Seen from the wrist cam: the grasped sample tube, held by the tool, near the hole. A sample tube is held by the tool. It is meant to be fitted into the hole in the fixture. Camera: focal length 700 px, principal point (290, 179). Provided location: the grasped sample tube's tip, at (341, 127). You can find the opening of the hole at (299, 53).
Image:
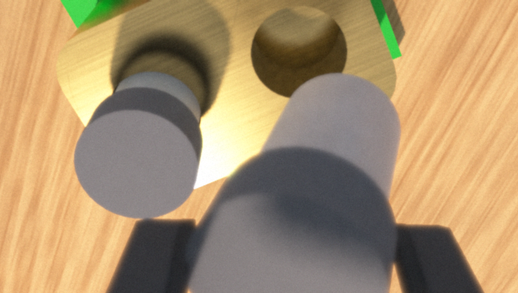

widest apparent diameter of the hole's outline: 97 px
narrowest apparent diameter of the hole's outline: 92 px
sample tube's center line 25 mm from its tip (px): (319, 187)
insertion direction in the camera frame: [-0.02, -0.49, 0.87]
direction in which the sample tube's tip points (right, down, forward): [0.21, -0.47, 0.85]
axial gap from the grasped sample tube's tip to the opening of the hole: 46.2 mm
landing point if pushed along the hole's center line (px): (325, 53)
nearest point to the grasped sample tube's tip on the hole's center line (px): (307, 129)
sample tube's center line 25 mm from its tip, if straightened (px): (354, 189)
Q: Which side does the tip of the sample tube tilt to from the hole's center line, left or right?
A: right
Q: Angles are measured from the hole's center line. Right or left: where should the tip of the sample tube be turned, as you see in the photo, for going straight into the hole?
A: left
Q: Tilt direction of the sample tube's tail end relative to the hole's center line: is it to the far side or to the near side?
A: near side
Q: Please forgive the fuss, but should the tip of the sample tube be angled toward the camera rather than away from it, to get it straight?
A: Yes
